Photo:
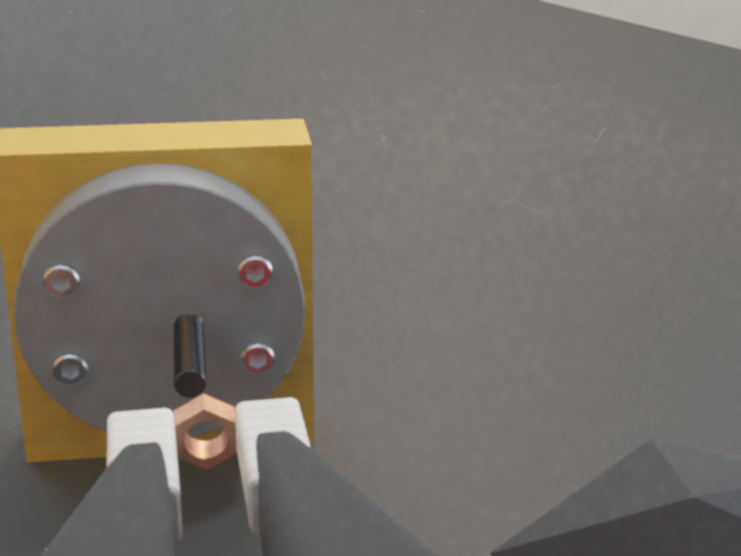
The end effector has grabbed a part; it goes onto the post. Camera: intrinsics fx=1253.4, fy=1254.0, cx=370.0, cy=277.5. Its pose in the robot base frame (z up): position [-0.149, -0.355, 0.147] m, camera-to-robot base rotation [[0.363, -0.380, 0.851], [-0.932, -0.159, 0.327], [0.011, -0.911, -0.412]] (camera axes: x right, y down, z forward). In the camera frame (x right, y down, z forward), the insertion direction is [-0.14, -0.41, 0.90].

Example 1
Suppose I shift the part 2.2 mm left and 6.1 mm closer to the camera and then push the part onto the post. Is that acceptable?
Not yet. That move goes the wrong way. Shift the part 2.2 mm left and 6.1 mm farther from the camera. Then slide it straight on.
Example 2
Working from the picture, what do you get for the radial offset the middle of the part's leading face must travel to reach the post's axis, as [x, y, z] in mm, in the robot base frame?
[-1.1, 2.0, -6.1]
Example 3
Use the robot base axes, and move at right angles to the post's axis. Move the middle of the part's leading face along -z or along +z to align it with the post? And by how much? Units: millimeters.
-z, 6.1 mm
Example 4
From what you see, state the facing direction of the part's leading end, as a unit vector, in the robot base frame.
[0.87, 0.49, 0.00]
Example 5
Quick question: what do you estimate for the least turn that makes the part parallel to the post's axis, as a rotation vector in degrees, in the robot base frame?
[0, 0, 0]
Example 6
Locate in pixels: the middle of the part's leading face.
[204, 423]
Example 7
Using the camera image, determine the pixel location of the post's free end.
[190, 384]
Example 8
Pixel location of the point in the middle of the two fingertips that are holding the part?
[205, 429]
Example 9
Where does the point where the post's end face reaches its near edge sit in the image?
[189, 370]
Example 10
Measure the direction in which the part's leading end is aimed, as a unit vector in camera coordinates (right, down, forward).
[-0.14, -0.41, 0.90]
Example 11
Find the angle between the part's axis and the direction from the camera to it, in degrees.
31°
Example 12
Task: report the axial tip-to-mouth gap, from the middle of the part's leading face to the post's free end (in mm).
24.1 mm
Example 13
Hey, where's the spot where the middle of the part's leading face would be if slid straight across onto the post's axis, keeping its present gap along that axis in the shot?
[192, 456]
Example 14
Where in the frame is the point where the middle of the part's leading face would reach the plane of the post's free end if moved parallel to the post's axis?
[201, 353]
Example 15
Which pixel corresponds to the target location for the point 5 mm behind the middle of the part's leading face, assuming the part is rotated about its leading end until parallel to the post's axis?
[205, 439]
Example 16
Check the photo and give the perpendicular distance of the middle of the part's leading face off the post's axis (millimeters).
6.5 mm
